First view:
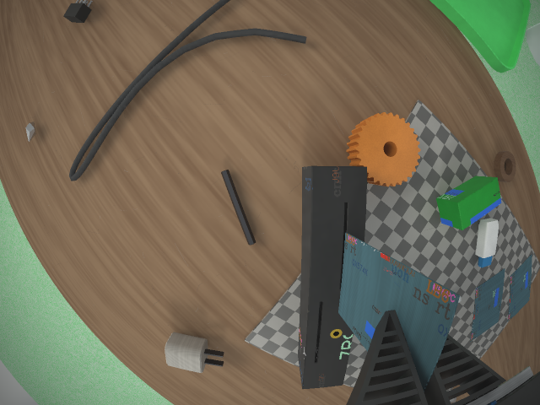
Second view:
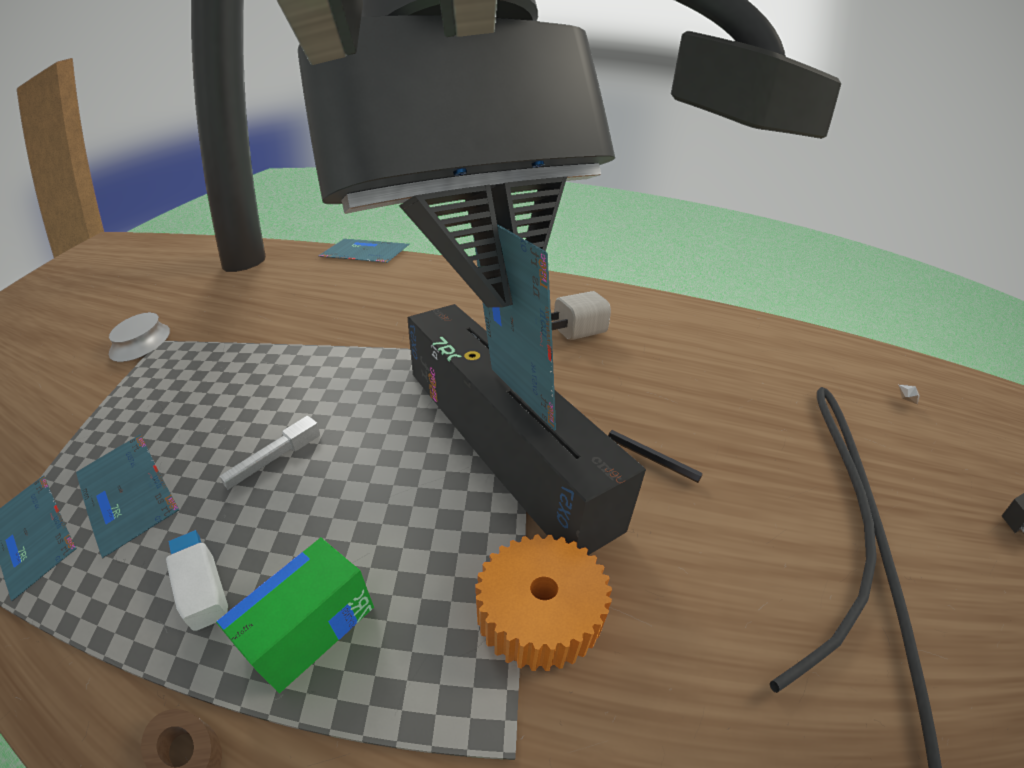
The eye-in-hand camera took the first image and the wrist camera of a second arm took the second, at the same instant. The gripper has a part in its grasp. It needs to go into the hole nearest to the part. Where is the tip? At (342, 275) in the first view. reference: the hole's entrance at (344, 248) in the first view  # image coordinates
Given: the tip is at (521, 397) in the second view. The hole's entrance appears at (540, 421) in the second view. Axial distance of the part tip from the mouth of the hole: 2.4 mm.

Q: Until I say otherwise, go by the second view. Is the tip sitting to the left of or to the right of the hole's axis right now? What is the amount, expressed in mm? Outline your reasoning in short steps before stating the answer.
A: Tip at (521, 397), hole at (540, 421)
Gap along the axis ≈ 2.4 mm
Pushed straight in, it lands at (521, 401)
Its miss has a component of 20.7 px left
Scale that way ≈ 2.14 px/mm
Offset = 20.7 / 2.14 = 9.7 mm
So: Left, 9.7 mm
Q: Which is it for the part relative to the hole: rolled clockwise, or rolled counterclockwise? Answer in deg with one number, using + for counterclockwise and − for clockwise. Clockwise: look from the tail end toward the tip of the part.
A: -1
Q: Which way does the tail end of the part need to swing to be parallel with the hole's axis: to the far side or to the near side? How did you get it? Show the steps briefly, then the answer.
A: Tip at (521, 397)
50 mm back along its center line: (512, 308)
If it were straight, that would be at (526, 303)
The difference has a component of 5.0 px to the near side
At about 1.1 px/mm, that's 5.0 / 1.1 = 4.5 mm
Its tail end leans asin(4.5 / 50) = 5° that way, so its tip points to the far side
So: Far side
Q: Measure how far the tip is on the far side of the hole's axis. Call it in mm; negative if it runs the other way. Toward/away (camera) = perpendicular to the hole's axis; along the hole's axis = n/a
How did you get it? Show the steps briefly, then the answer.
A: The second view: tip at (521, 397), hole at (540, 421)
The first view: tip at (342, 275), hole at (344, 248)
Let g be the gap along the axis, d the offset away from the second view's camera, and s the offset to the right in the second view
s ≈ -9.7 mm
In the second view it looks 10.6 mm out along the axis: 0.76 g + 0.65 d + 0.02 s = 10.6
In the first view it looks -11.9 mm across the axis (right is positive): -0.98 d - 0.18 s = -11.9
Solving: g = 2.3 mm, d = 13.9 mm
So: 13.9
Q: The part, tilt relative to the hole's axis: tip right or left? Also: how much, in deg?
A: Right, 6 deg
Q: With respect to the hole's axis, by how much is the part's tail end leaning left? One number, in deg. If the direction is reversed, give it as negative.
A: 6
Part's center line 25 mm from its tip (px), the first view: (361, 292)
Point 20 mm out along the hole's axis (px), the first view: (354, 259)
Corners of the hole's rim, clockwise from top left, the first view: (345, 203), (347, 203), (342, 287), (340, 287)
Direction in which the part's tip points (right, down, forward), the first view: [-0.14, -0.10, 0.99]
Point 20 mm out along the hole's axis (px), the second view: (543, 386)
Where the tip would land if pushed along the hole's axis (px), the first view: (341, 273)
